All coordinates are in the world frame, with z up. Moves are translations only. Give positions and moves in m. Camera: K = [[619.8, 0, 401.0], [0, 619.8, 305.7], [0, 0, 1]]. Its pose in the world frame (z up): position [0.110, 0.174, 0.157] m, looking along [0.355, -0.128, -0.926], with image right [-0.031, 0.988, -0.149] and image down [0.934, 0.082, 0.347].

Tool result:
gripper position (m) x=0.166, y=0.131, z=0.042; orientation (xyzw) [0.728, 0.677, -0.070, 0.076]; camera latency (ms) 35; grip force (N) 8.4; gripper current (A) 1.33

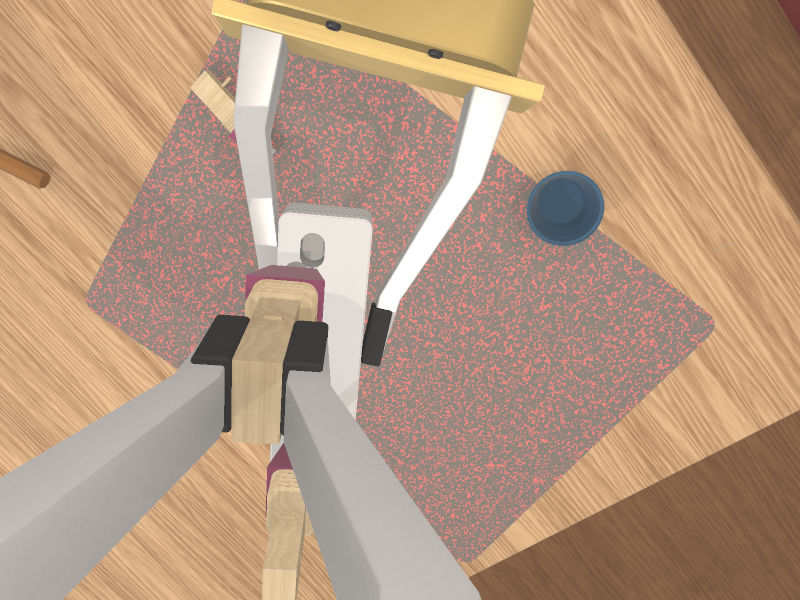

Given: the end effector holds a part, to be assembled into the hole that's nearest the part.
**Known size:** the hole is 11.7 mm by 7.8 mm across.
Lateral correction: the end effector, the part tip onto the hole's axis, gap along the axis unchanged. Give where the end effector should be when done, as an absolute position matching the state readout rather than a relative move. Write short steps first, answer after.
Now at x=0.166, y=0.131, z=0.042
Move by x=-0.003, y=0.003, z=-0.001
x: 0.166 - 0.003 = 0.163
y: 0.131 + 0.003 = 0.134
z: 0.042 - 0.001 = 0.041
Answer: x=0.163, y=0.134, z=0.041

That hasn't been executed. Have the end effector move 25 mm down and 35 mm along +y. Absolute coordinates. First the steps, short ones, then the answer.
Now at x=0.166, y=0.131, z=0.042
Move by x=0.000, y=0.035, z=-0.025
x: 0.166 + 0.000 = 0.166
y: 0.131 + 0.035 = 0.166
z: 0.042 - 0.025 = 0.017
Answer: x=0.166, y=0.166, z=0.017
